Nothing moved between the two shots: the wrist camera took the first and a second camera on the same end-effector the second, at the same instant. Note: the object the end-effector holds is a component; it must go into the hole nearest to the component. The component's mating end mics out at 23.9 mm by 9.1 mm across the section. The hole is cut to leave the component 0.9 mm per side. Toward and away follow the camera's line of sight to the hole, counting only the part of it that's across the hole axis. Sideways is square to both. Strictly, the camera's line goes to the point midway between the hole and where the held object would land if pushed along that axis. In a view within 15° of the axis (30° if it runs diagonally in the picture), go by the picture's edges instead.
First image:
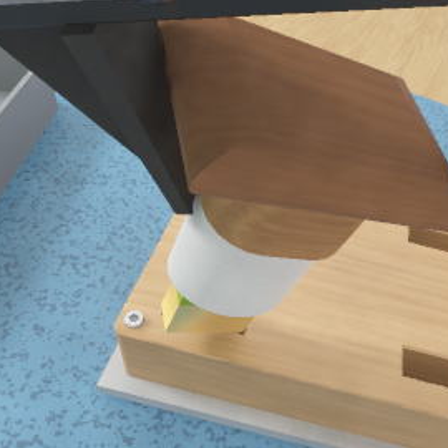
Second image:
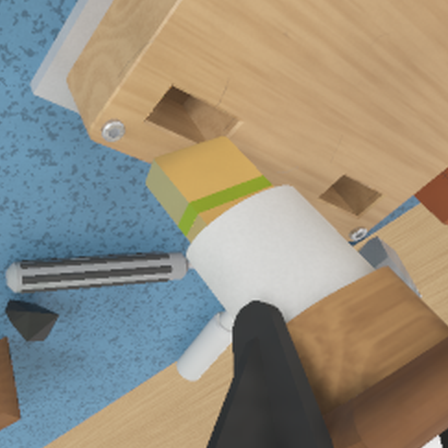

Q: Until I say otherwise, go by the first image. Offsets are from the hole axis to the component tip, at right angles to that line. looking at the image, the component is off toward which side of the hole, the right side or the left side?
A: the left side
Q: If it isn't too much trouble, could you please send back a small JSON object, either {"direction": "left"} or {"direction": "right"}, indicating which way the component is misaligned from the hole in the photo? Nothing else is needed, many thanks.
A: {"direction": "left"}
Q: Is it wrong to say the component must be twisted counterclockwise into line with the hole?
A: Yes
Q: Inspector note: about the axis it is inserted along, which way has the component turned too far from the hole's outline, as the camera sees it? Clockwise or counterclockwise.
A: counterclockwise
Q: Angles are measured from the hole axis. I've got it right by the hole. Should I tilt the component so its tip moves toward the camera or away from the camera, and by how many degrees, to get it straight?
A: Tip toward the camera, 5°
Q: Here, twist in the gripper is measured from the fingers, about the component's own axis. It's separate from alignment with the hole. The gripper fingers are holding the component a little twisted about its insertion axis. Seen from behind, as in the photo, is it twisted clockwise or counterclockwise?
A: Counterclockwise
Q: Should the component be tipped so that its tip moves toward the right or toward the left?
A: Its tip should move toward the right.
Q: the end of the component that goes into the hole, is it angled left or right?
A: left
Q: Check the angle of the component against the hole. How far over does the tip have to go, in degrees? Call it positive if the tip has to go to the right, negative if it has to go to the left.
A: +17°
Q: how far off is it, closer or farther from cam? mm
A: closer, 8 mm
